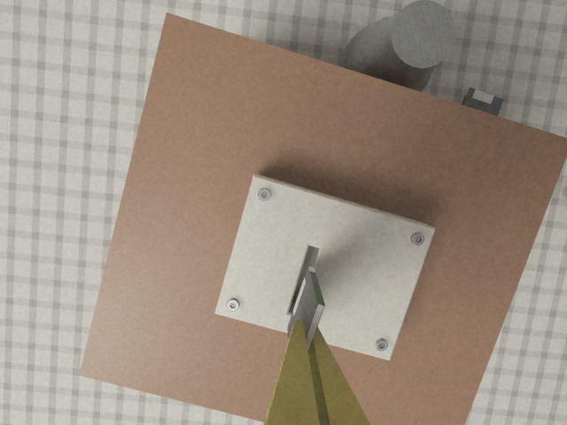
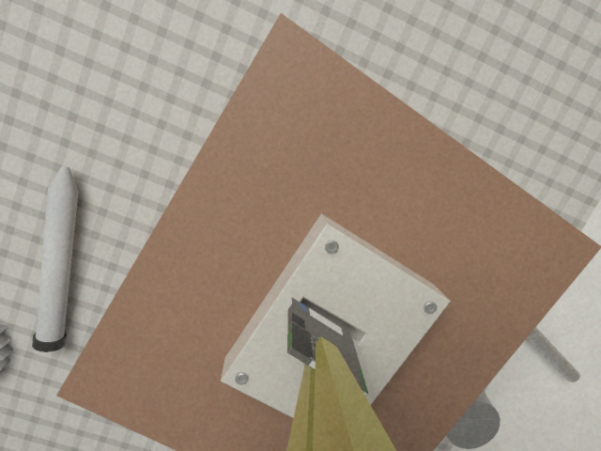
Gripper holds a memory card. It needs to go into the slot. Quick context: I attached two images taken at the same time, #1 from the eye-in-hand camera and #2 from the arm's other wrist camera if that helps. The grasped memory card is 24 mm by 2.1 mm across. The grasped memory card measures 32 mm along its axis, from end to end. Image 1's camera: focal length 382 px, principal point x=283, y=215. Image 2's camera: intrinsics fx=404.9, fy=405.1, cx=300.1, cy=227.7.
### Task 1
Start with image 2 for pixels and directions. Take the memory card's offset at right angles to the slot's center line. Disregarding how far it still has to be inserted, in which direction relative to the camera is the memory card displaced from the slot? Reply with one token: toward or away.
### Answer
toward
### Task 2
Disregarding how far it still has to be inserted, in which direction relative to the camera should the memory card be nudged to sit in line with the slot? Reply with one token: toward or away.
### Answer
away
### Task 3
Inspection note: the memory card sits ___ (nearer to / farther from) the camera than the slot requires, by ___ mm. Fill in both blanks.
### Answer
Nearer to, 3.9 mm
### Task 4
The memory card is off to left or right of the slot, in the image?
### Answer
Left
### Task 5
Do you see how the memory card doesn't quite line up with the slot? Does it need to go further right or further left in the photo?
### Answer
It needs to go further right.
